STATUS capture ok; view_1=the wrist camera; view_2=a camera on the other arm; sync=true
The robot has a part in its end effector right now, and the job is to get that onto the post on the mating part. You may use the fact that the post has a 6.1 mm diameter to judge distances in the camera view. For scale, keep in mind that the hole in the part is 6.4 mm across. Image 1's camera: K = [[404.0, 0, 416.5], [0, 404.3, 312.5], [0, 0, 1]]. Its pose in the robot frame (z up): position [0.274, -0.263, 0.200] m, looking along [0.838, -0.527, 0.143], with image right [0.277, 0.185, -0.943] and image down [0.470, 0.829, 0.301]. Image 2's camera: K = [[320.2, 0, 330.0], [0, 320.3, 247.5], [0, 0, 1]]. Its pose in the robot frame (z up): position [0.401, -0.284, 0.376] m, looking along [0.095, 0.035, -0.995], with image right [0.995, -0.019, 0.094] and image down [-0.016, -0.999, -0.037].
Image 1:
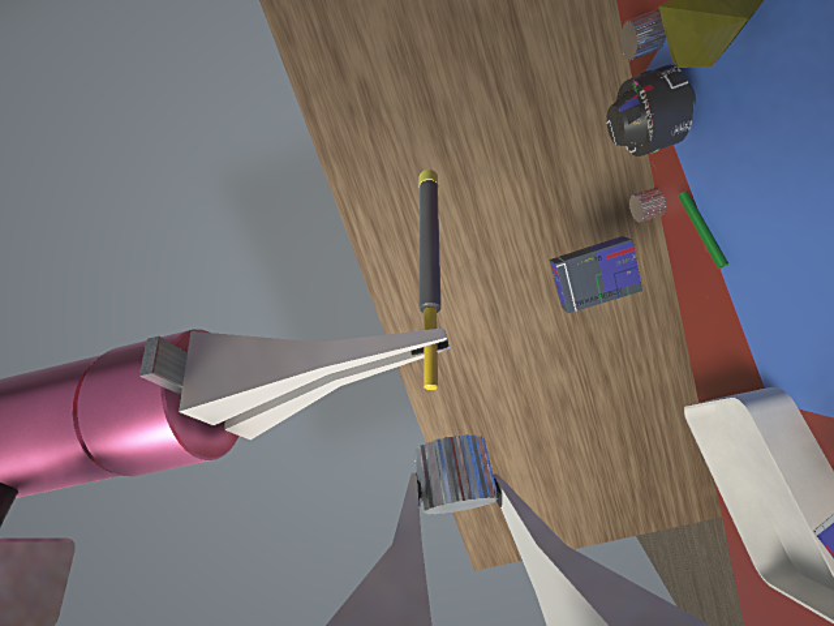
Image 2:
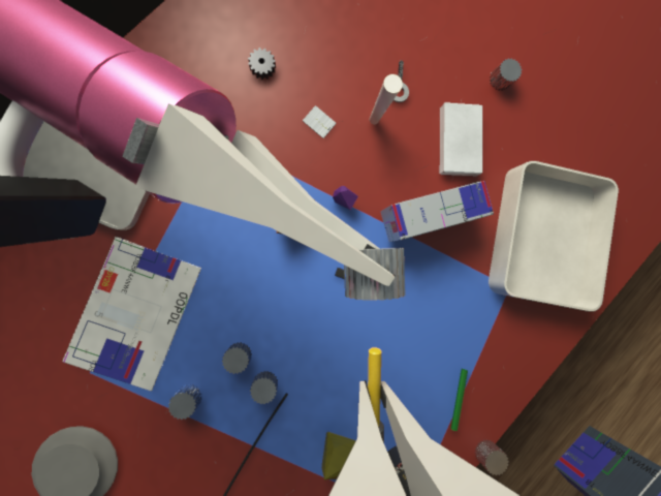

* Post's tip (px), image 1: (431, 388)
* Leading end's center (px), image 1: (449, 446)
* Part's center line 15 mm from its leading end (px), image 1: (457, 486)
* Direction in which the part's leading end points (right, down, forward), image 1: [-0.15, -0.83, 0.54]
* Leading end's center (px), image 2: (374, 295)
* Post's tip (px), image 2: (375, 350)
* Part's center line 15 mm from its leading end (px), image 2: (373, 263)
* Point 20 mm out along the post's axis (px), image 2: (376, 308)
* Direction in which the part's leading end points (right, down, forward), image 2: [0.04, 1.00, 0.00]
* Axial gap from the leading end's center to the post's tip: 24 mm
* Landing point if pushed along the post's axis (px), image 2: (373, 343)
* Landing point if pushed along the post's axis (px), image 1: (447, 387)
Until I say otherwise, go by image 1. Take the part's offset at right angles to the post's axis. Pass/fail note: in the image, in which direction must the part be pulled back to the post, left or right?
Left
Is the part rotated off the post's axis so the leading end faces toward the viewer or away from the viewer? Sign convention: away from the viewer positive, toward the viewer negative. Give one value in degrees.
3
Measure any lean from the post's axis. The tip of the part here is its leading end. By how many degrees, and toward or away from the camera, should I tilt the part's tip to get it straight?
3 degrees, toward the camera.
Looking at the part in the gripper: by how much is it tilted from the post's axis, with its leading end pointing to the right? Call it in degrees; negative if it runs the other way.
-9
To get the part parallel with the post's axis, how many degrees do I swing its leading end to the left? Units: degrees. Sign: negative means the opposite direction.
-9
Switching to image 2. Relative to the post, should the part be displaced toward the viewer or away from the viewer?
Toward the viewer
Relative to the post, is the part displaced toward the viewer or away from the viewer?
Away from the viewer
